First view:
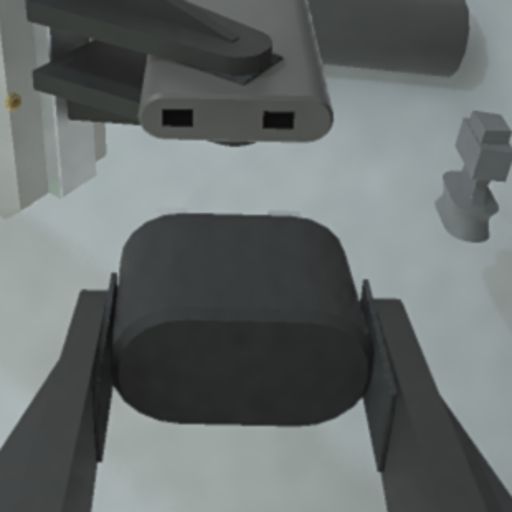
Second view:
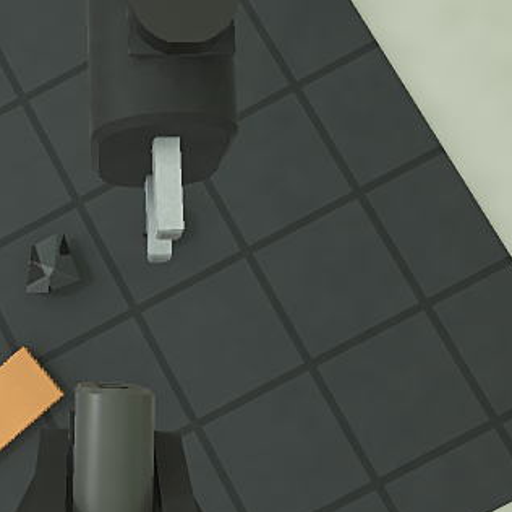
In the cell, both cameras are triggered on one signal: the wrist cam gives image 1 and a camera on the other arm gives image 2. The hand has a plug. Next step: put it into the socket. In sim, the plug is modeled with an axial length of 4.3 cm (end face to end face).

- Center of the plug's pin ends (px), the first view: (227, 216)
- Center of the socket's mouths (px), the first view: (227, 119)
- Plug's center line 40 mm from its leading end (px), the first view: (241, 359)
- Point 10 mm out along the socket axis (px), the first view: (228, 143)
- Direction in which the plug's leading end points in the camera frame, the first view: [-0.01, -0.46, 0.89]
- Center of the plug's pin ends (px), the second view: (164, 249)
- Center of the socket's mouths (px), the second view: (110, 385)
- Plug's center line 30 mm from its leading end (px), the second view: (157, 82)
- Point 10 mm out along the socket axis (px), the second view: (111, 325)
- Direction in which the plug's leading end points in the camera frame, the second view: [0.02, 0.99, -0.17]
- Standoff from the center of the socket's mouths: 23.3 mm
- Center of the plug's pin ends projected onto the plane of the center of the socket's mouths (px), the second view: (162, 386)
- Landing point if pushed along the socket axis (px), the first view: (226, 152)
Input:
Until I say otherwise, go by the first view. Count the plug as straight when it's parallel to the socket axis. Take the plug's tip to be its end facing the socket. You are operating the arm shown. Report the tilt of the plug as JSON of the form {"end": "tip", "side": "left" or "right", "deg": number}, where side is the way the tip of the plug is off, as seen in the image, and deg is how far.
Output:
{"end": "tip", "side": "left", "deg": 3}
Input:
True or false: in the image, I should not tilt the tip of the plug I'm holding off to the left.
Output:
True
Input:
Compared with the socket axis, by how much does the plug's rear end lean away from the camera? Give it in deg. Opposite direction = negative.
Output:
-3
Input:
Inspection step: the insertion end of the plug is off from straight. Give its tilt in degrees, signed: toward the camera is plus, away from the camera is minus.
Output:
-3°
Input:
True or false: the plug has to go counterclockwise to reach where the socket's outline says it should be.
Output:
True.
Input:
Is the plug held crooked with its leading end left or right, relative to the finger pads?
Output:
Left
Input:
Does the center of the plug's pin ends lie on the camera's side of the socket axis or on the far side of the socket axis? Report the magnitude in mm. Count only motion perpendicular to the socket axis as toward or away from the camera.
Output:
Far side, 8.7 mm
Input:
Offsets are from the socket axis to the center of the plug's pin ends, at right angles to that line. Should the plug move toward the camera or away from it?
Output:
toward
